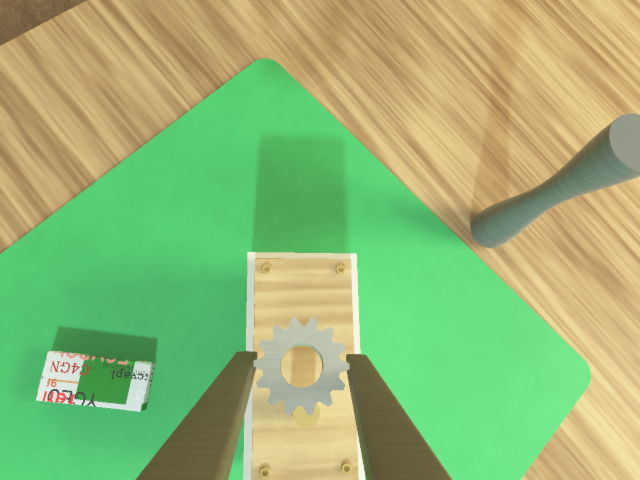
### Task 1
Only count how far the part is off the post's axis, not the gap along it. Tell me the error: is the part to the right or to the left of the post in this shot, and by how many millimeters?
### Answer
To the left, 6 millimeters

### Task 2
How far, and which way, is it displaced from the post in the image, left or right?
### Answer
6 mm left

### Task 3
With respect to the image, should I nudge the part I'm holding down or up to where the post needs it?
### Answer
down

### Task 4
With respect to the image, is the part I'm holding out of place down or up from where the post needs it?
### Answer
up

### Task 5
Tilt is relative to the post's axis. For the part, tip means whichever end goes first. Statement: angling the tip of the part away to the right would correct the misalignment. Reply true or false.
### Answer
false

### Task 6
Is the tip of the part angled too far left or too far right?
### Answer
Too far right

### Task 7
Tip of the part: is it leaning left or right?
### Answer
Right.
